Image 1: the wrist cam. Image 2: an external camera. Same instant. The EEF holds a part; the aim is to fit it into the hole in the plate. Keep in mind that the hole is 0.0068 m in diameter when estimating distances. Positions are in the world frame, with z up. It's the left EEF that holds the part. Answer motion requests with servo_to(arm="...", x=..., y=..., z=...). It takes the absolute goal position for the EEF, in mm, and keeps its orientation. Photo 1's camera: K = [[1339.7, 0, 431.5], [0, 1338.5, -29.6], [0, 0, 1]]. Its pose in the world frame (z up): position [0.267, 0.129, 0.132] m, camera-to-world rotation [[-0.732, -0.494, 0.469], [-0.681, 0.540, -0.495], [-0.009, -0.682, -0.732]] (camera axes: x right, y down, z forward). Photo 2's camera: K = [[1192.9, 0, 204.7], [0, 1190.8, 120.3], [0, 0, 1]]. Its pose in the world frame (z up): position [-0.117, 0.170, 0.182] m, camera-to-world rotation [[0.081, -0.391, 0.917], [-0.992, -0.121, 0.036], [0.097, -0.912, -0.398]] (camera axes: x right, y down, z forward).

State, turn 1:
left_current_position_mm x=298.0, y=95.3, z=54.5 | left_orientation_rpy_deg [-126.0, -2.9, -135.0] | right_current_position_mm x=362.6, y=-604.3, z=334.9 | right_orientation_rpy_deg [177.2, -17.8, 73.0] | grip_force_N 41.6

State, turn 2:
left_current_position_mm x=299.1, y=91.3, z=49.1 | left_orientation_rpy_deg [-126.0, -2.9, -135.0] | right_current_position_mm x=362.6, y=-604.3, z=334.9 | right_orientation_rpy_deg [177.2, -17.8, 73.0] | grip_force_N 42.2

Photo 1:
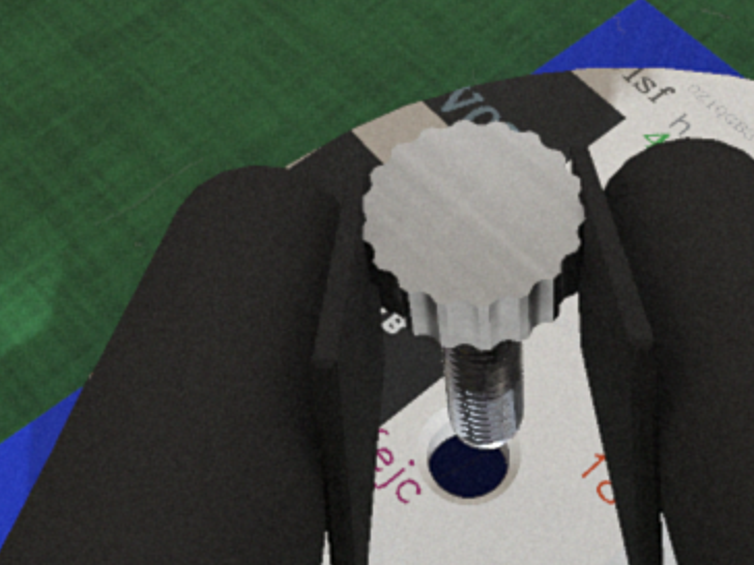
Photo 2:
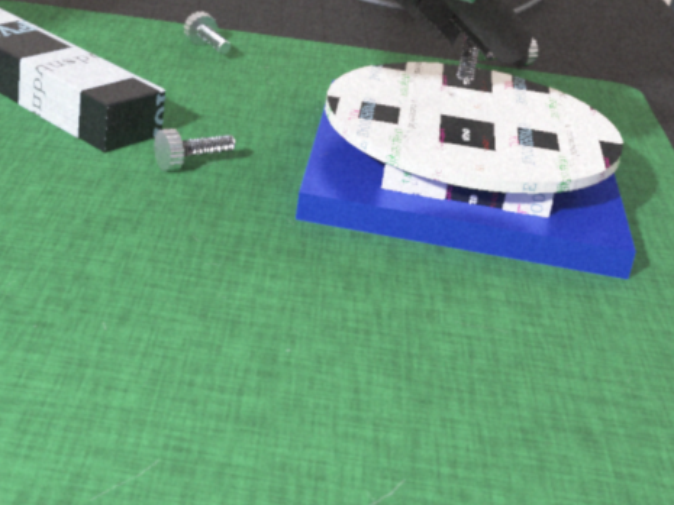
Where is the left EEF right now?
x=299.1, y=91.3, z=49.1
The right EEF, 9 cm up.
servo_to(arm="right", x=362.6, y=-604.3, z=424.9)
